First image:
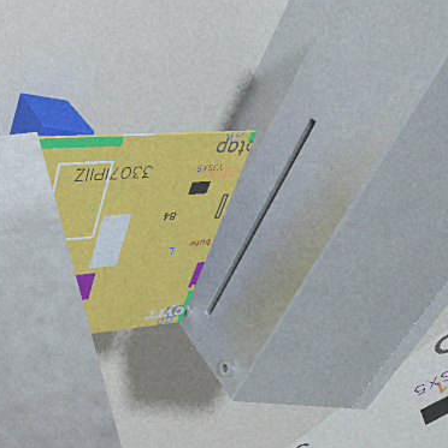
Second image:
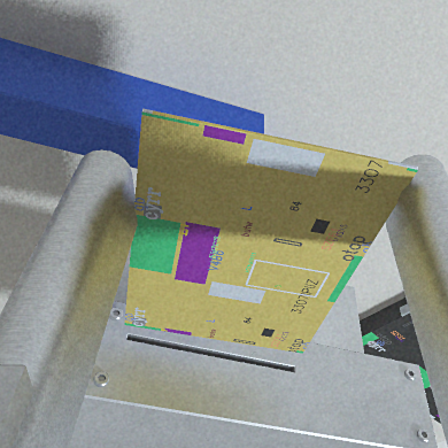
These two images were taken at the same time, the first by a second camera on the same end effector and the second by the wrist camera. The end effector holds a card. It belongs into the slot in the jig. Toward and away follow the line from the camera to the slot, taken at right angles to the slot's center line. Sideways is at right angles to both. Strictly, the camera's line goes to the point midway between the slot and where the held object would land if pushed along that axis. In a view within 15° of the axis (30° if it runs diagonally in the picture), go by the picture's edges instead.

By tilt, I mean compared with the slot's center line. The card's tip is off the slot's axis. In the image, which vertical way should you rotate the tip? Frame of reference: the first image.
Down
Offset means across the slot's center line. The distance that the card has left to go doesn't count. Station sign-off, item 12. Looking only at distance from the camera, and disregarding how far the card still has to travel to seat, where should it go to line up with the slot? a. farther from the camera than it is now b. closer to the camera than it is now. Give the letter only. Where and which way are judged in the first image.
a
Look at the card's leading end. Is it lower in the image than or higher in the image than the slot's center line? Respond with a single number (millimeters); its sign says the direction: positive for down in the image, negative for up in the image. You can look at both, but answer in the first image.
+4
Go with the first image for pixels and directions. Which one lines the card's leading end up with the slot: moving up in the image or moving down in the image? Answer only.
Up
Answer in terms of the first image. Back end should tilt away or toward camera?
away
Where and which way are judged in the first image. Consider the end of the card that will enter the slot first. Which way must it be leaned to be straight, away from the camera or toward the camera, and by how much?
Toward the camera, 3°
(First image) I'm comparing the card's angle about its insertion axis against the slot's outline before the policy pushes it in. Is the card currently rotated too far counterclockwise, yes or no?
No.
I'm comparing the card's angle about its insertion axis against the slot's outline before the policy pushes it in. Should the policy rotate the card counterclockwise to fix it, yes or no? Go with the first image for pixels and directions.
Yes.
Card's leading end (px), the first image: (214, 235)
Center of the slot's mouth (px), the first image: (255, 225)
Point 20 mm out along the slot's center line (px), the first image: (183, 215)
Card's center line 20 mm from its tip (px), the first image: (141, 242)
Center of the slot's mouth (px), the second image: (214, 353)
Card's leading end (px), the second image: (215, 338)
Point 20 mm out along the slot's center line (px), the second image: (235, 318)
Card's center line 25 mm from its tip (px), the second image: (229, 297)
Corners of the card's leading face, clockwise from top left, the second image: (129, 323), (298, 350), (298, 353), (129, 326)
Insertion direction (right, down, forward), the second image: [-0.37, 0.70, 0.61]
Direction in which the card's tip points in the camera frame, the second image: [-0.23, 0.64, 0.74]
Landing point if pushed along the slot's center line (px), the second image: (204, 357)
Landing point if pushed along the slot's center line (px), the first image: (254, 241)
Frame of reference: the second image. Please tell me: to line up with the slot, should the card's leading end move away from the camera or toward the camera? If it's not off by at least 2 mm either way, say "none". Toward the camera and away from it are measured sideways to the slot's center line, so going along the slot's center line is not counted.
Away
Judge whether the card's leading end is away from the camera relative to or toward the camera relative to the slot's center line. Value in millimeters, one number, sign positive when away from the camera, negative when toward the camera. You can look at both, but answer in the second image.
-3
